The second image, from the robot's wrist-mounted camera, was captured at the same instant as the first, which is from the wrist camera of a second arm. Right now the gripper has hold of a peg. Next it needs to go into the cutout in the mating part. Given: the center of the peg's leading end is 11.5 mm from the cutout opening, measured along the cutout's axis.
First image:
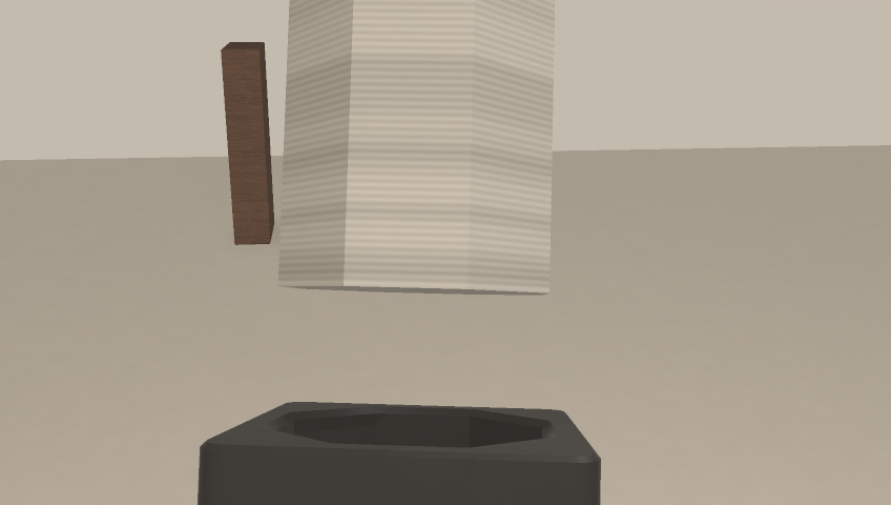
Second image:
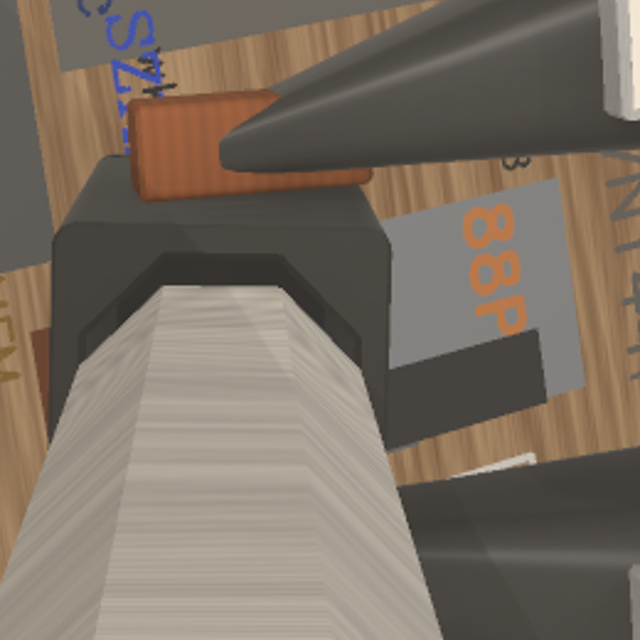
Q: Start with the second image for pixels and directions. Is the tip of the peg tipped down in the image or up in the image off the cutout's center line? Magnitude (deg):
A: 0°

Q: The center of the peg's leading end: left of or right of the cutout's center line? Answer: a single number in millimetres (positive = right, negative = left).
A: 0

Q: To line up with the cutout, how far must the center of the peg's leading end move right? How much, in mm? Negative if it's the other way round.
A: 0

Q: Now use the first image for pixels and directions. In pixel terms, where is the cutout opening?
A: (413, 423)

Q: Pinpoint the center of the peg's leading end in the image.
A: (417, 290)

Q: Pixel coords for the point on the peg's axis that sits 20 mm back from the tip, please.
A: (423, 67)

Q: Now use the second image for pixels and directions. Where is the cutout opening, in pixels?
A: (219, 393)

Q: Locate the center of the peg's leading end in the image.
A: (218, 425)

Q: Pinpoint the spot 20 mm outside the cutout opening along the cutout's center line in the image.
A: (217, 452)

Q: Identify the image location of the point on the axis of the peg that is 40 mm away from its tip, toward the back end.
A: (215, 582)

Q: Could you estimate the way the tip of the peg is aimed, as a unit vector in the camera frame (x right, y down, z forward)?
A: [-0.06, -0.05, 1.00]

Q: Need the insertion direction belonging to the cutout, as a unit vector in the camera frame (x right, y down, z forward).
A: [-0.06, -0.05, 1.00]

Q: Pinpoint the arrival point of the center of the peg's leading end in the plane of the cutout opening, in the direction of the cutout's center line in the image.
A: (219, 393)

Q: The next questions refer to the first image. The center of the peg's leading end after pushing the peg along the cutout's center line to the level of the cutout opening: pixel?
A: (413, 423)
